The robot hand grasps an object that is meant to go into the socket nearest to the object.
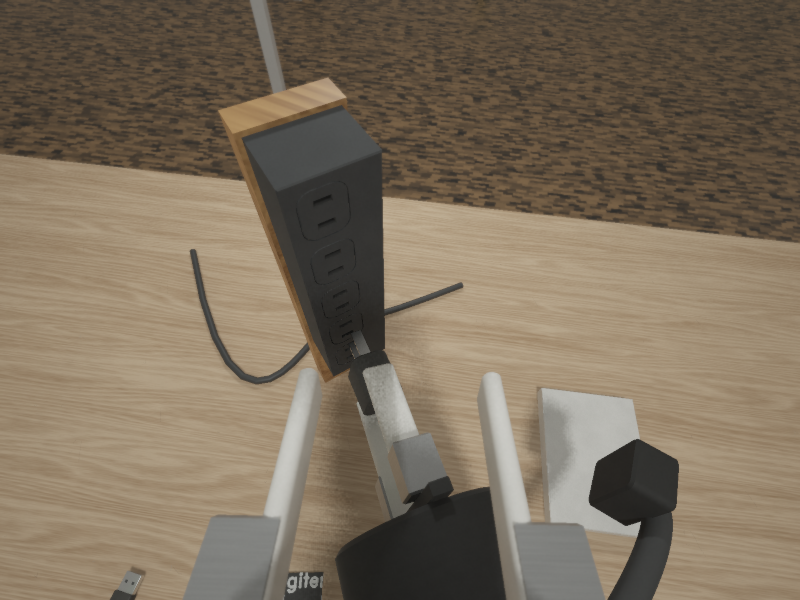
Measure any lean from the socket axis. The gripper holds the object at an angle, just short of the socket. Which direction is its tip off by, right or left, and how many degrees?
Right, 7 degrees
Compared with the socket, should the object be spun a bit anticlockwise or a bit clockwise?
anticlockwise
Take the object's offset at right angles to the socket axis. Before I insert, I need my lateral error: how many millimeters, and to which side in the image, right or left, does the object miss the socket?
1.2 mm, right
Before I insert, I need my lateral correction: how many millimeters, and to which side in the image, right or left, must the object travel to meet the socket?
1.2 mm, left
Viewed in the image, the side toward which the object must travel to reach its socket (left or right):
Left
